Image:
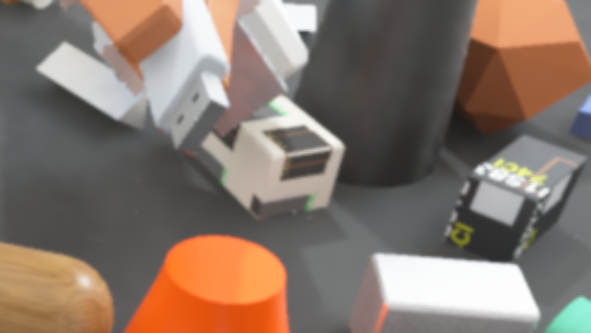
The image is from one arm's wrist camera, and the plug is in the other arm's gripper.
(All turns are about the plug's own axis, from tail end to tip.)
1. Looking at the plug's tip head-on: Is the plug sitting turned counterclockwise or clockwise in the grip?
Counterclockwise
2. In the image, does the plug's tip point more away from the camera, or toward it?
Toward
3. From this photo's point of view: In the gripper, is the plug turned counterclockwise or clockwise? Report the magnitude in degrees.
Counterclockwise, 23 degrees
